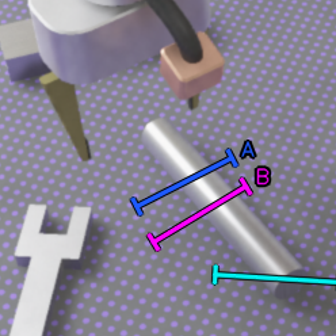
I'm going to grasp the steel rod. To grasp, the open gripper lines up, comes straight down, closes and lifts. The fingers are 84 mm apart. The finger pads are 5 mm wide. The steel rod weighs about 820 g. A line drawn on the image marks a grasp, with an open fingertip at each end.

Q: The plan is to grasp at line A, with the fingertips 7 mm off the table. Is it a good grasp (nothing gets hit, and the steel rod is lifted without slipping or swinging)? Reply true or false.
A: false
